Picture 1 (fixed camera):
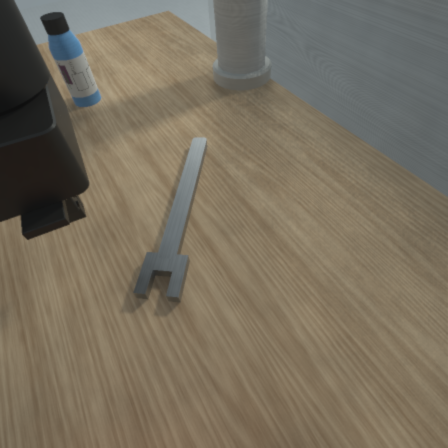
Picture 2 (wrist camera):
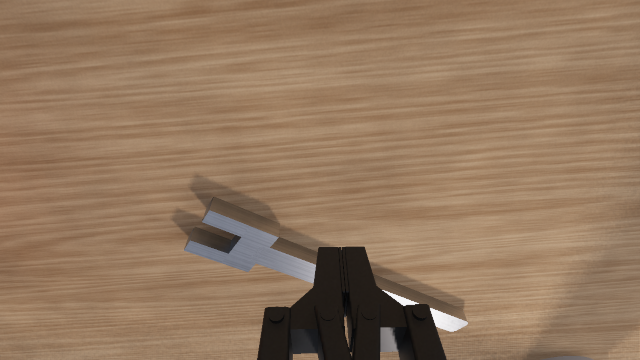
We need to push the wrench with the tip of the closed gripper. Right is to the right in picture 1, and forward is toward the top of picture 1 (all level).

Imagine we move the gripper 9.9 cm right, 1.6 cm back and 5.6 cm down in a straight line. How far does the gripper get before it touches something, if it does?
About 9.3 cm
